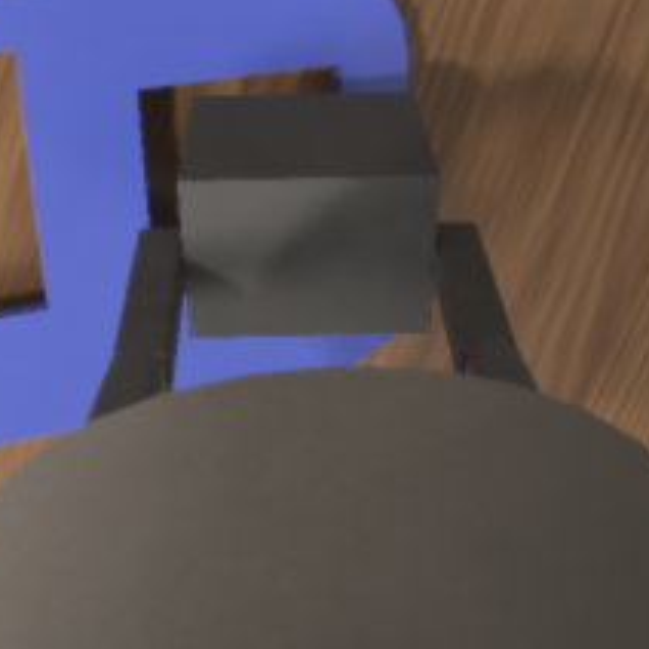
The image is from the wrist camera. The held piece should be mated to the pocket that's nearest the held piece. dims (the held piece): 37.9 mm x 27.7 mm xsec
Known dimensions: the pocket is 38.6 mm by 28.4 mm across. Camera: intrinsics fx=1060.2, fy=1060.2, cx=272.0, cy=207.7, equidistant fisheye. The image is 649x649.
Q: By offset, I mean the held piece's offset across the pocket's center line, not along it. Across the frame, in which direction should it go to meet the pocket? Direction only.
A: left

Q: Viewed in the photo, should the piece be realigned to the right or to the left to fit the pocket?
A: Left

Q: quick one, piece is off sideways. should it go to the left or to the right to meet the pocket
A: to the left

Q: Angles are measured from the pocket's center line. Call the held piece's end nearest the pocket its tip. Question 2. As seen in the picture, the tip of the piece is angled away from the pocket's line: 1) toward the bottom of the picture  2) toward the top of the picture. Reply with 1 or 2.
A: 2

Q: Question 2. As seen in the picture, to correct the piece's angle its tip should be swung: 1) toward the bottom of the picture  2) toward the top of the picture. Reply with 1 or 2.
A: 1

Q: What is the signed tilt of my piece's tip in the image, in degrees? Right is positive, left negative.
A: 19°
